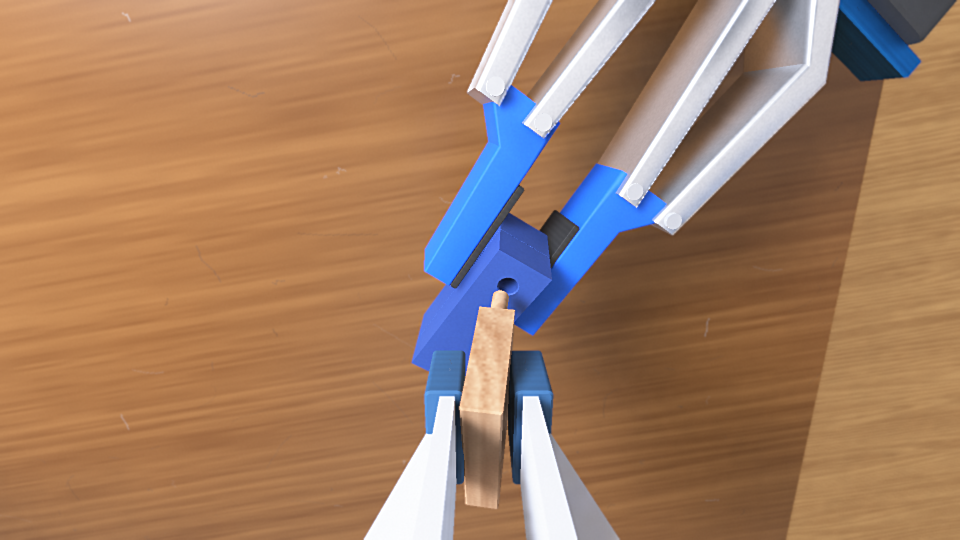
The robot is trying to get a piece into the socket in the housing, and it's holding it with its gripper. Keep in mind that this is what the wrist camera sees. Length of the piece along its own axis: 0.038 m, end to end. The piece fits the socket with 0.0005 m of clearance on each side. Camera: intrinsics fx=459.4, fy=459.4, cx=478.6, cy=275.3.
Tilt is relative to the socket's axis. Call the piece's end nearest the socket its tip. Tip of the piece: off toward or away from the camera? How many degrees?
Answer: Toward, 7°

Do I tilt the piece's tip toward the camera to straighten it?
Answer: No.

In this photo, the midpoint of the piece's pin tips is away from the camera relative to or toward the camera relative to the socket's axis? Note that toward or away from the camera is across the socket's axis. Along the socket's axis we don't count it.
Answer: away

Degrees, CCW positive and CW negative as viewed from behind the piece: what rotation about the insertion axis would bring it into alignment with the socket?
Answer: -32°

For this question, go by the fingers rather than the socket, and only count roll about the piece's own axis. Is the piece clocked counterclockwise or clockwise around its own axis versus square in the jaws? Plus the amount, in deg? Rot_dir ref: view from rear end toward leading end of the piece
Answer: 0 deg

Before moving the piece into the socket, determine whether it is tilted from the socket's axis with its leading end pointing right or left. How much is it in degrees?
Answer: 4 deg right
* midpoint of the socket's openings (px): (476, 324)
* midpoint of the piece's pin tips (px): (499, 337)
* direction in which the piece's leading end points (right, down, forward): [0.14, -0.65, 0.75]
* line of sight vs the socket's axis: 41 deg
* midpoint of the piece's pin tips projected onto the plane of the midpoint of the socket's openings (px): (499, 331)
